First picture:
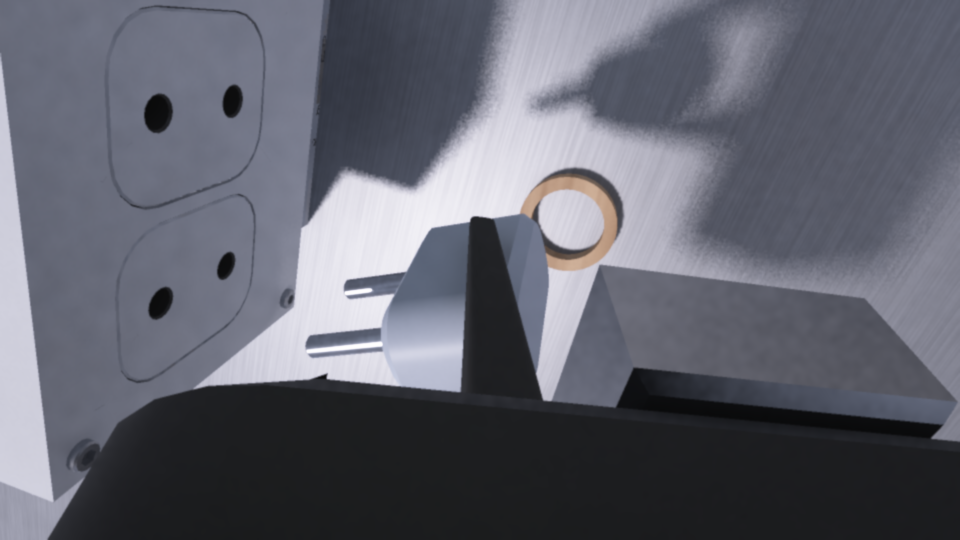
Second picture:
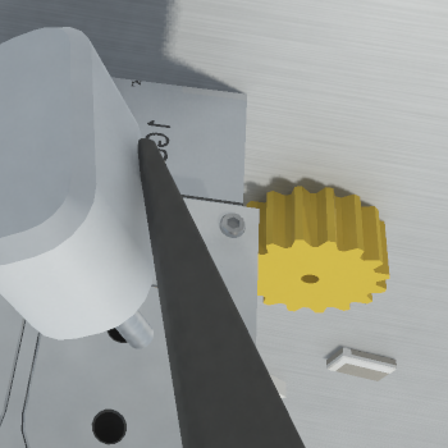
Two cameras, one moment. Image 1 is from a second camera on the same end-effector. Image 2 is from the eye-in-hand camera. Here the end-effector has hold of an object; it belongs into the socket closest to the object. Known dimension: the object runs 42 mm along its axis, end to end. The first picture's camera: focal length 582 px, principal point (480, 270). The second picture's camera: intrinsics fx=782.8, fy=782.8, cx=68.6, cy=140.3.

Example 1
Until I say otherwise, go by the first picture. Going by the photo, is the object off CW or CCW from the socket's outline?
It's off 11° CCW.
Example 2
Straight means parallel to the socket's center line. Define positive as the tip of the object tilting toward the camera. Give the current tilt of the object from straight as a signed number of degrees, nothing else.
-14
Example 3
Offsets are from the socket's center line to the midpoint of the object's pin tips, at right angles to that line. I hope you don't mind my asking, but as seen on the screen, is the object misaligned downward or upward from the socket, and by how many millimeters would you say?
Upward, 1.9 mm
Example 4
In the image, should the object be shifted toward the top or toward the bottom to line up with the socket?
Toward the bottom
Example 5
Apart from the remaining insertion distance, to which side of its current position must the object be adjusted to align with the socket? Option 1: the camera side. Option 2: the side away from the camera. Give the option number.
1
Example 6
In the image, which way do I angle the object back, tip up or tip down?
Tip up
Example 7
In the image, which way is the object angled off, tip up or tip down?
Tip down
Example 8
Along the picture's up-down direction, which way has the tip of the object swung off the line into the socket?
Downward
